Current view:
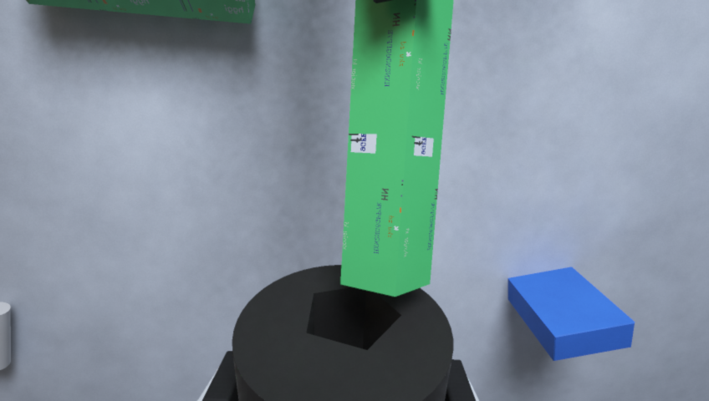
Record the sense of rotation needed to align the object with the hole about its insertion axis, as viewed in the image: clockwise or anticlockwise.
anticlockwise
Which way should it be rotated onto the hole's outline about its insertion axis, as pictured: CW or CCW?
CCW
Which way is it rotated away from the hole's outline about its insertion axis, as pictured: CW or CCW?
CW
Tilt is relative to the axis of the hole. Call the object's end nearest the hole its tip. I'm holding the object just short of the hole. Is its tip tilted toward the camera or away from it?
Toward the camera.
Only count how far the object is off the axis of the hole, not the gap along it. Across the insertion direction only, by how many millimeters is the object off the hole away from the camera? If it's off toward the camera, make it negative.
+7.9 mm
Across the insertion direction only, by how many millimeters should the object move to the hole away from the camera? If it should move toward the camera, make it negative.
-7.9 mm
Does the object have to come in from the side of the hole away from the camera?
Yes
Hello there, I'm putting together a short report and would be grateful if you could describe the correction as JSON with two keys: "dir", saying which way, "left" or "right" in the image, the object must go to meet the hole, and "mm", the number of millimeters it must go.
{"dir": "left", "mm": 10.3}
